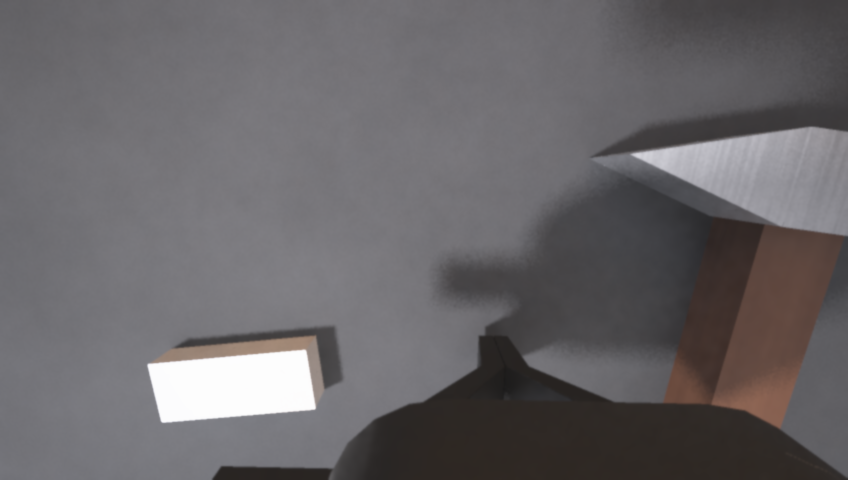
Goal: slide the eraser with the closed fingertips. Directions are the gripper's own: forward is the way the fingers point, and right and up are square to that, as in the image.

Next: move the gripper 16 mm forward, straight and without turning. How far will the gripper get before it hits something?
About 4 mm

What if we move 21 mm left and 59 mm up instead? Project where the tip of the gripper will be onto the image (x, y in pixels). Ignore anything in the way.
(435, 178)

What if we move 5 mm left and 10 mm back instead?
(482, 367)
